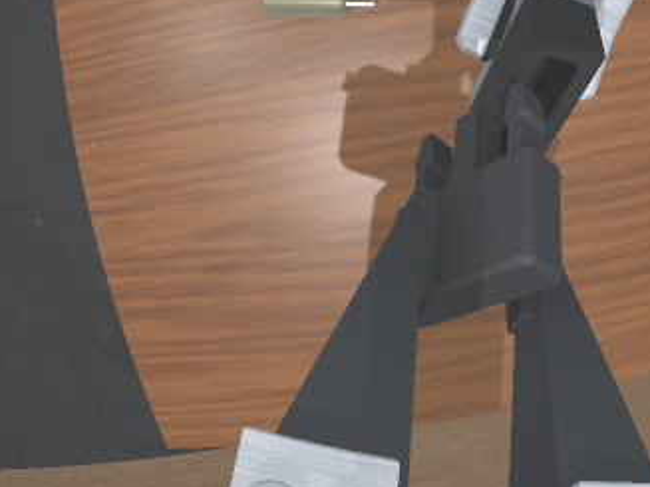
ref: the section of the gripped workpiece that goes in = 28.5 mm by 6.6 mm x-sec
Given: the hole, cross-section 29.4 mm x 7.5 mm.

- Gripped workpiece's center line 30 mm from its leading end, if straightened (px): (472, 246)
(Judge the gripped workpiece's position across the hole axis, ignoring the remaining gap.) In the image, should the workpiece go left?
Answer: No
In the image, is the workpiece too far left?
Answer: Yes
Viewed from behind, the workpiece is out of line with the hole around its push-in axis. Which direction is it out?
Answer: Clockwise
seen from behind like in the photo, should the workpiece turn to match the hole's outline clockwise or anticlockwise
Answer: anticlockwise
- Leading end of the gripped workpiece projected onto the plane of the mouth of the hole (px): (480, 105)
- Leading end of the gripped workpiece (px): (479, 120)
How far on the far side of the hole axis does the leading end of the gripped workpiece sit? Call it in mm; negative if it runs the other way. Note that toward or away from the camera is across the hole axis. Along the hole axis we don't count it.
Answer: -2.1
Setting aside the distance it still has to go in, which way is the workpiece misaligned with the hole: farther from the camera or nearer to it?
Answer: Nearer
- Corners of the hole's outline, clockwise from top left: (544, 53), (580, 65), (519, 164), (487, 155)
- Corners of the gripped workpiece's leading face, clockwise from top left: (421, 138), (520, 80), (542, 101), (443, 155)
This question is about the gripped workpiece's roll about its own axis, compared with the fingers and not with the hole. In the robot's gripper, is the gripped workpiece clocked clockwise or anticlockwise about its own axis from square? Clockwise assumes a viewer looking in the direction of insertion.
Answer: Clockwise
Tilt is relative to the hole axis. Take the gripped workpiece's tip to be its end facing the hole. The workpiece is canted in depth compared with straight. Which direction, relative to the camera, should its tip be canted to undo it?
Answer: Away from the camera
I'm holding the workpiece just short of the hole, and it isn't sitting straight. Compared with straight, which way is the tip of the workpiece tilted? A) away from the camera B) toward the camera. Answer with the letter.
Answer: B
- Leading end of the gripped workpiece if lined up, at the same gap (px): (531, 128)
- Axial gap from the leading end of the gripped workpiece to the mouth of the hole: 4.4 mm
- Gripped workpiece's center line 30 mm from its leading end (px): (468, 253)
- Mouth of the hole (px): (531, 113)
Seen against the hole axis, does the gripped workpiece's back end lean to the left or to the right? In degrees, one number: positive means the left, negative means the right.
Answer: 1
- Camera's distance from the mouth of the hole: 12.2 cm
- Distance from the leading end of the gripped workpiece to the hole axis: 10.5 mm
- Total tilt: 4°
